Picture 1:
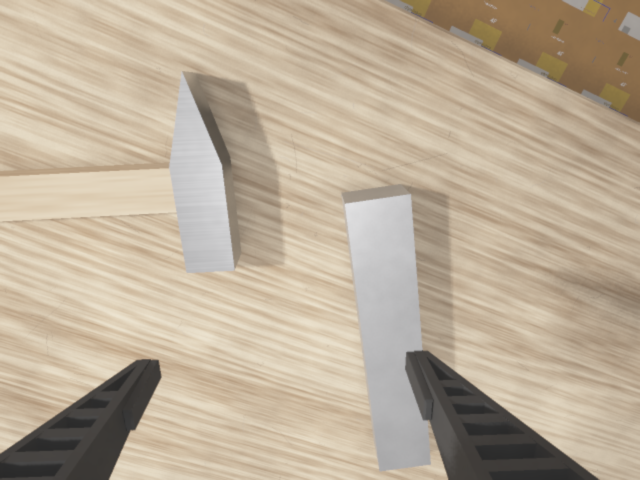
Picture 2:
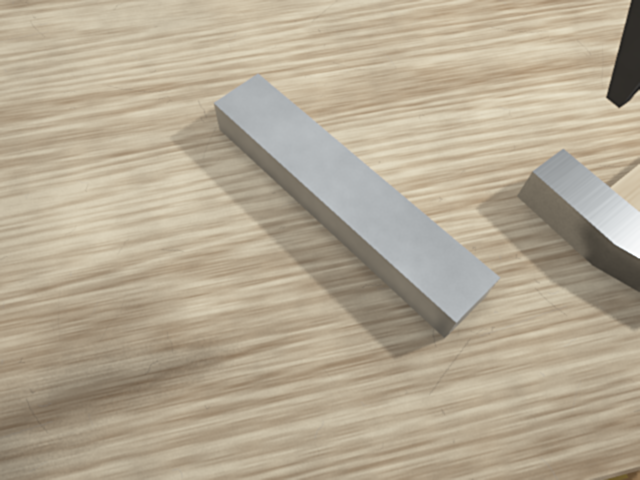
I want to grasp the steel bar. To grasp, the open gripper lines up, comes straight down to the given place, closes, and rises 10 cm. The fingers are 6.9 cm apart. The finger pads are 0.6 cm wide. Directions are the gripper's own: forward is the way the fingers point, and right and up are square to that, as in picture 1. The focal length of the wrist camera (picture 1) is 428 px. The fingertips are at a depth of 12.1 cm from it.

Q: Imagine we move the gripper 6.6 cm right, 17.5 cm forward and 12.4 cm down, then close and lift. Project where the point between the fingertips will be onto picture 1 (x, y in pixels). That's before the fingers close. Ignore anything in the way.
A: [388, 358]

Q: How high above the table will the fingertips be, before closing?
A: 1.4 cm

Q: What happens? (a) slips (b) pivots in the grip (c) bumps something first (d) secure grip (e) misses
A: b

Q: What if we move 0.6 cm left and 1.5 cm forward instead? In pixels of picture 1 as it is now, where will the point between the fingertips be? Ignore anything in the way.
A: [267, 334]

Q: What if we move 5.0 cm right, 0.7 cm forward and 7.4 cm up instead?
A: [477, 83]

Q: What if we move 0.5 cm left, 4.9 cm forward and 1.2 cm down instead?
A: [279, 315]

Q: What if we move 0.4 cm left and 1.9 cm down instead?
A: [271, 417]

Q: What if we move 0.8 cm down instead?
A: [285, 386]

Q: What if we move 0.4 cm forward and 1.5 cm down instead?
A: [286, 396]

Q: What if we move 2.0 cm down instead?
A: [288, 420]

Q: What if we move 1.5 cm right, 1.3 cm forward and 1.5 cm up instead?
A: [334, 293]
